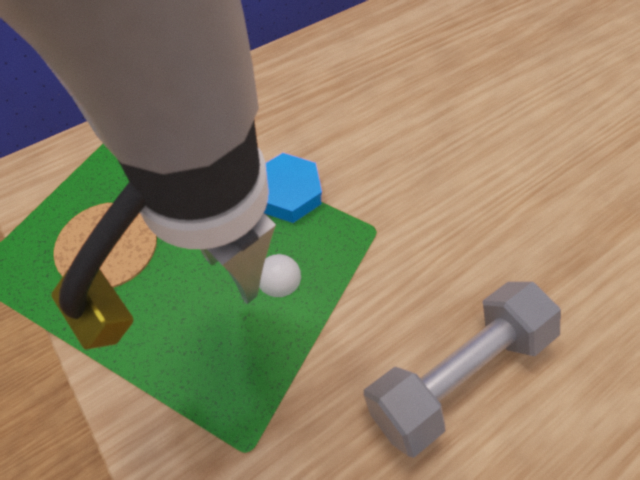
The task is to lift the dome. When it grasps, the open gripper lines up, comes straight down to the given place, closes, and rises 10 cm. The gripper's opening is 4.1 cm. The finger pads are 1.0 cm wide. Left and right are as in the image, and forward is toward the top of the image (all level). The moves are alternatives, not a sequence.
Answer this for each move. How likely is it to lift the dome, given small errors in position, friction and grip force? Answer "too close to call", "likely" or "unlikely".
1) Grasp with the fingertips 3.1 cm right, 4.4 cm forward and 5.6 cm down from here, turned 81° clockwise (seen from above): unlikely
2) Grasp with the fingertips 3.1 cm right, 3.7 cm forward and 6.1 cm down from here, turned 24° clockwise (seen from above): unlikely
